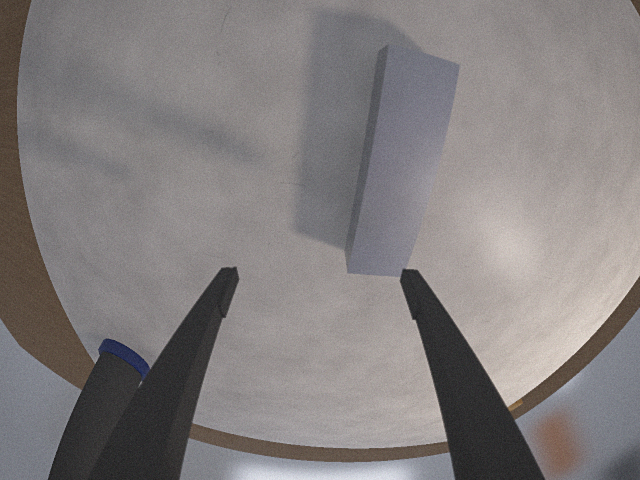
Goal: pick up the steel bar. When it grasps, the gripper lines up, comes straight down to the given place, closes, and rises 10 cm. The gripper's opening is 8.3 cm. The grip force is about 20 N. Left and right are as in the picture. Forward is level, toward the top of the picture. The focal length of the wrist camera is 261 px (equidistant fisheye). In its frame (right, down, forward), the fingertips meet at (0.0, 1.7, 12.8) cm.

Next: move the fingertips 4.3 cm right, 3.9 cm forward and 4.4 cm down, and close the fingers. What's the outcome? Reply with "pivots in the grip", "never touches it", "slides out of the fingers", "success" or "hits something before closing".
success
